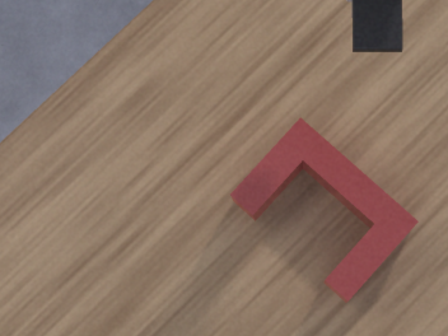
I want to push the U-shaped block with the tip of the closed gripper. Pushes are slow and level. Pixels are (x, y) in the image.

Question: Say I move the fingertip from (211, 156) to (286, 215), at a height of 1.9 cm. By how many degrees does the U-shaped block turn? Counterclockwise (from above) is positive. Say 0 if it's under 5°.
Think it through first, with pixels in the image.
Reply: In the image, it goes mostly right.
The center of mass is at (331, 202).
The push's line passes below the center of mass.
Pushing right, below the center of mass, turns it counterclockwise.
Answer: 22
